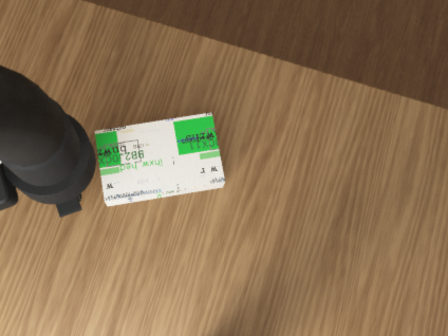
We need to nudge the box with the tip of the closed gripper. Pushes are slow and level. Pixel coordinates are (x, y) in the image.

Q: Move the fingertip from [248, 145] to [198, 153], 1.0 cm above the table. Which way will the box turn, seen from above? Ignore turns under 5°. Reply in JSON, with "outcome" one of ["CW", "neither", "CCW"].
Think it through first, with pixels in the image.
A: In the image, it goes mostly left.
The center of mass is at [159, 159].
The push's line passes through the center of mass.
Pushing left, through the center of mass, slides it with almost no turn.
Answer: {"outcome": "neither"}
